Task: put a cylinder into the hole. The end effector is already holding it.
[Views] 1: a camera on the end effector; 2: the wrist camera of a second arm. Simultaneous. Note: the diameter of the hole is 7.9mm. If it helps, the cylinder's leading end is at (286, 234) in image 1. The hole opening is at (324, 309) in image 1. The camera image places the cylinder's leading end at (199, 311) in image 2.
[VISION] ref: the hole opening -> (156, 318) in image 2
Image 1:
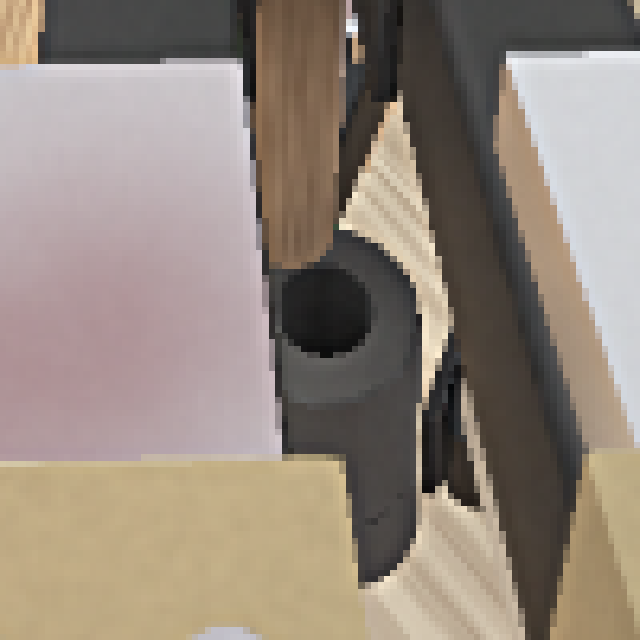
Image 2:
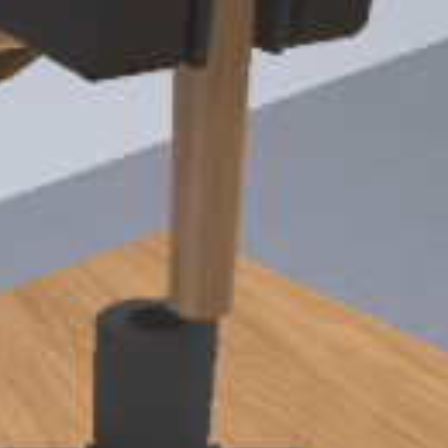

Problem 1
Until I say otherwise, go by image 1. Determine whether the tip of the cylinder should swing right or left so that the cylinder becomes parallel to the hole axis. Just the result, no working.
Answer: Right
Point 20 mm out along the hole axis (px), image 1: (315, 163)
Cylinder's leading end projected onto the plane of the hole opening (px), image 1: (288, 251)
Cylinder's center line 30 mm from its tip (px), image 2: (212, 37)
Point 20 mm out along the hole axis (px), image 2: (165, 153)
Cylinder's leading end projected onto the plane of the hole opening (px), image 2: (198, 330)
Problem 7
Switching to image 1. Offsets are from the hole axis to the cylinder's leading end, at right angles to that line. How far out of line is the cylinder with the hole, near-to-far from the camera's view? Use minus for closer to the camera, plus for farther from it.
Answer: +5.3 mm
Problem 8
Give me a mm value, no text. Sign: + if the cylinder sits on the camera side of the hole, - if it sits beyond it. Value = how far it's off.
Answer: -5.3
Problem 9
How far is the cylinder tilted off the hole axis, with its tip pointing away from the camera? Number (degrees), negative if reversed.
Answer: -3
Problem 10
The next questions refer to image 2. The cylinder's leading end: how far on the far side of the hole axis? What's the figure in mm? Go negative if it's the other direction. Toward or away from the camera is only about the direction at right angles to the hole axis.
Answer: -3.0
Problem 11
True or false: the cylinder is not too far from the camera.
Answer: True
